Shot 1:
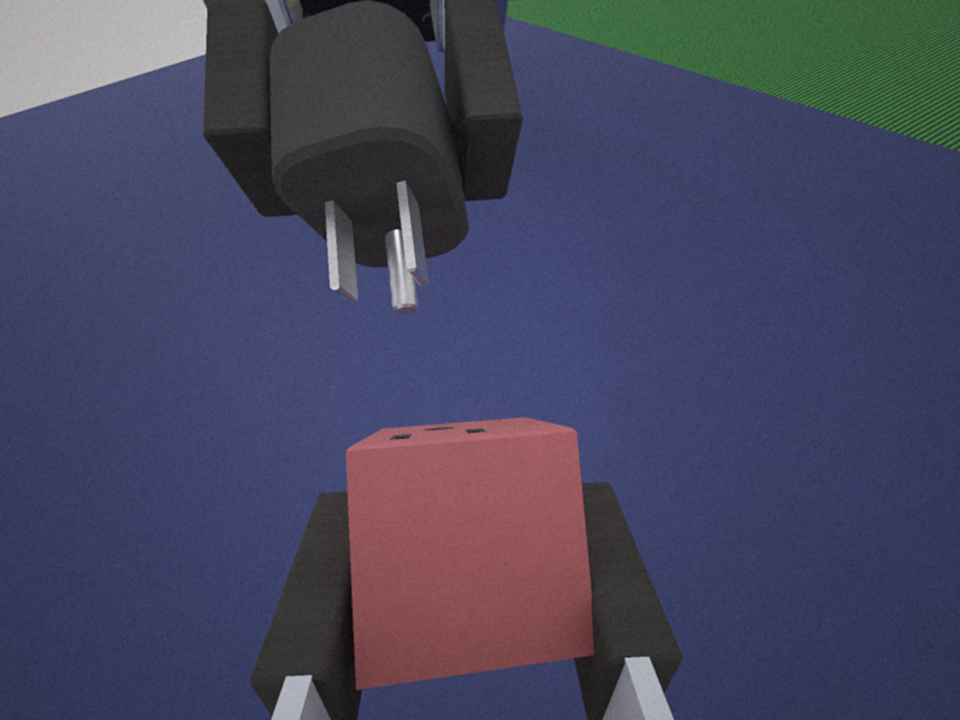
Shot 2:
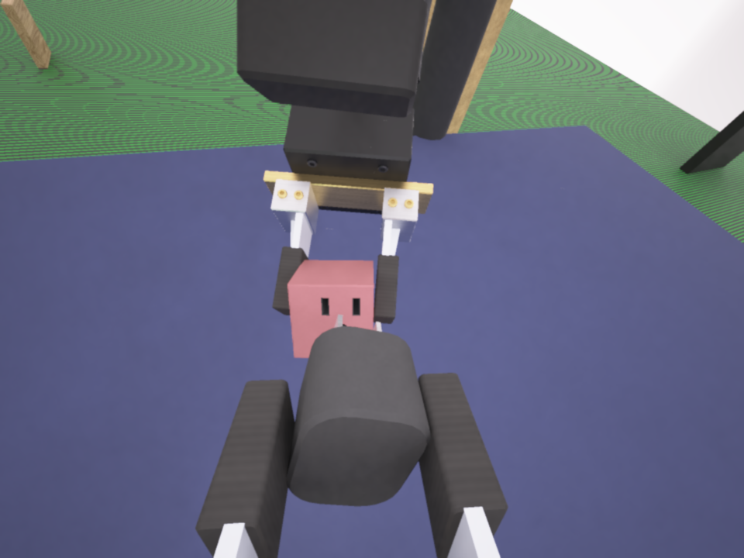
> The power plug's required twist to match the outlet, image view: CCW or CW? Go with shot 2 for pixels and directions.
CCW

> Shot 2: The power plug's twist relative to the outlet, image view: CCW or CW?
CW

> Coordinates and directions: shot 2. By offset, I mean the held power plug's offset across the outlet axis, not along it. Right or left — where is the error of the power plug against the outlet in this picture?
Right

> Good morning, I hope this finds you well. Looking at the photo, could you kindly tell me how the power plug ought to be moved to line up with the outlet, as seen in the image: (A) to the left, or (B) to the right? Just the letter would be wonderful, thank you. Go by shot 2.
A

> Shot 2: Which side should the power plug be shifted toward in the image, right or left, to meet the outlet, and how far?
Left, 5.4 mm

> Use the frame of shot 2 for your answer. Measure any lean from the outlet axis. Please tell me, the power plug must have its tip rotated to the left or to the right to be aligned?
To the right.

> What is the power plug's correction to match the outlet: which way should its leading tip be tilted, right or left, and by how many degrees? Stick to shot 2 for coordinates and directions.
Right, 5 degrees

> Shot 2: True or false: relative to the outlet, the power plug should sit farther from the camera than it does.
True

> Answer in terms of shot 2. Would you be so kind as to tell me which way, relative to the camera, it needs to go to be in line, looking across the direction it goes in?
Away from the camera

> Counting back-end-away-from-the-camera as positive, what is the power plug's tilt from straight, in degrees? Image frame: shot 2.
10 degrees

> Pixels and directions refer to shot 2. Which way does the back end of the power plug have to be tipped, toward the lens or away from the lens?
Toward the lens

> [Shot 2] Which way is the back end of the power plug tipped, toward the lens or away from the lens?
Away from the lens
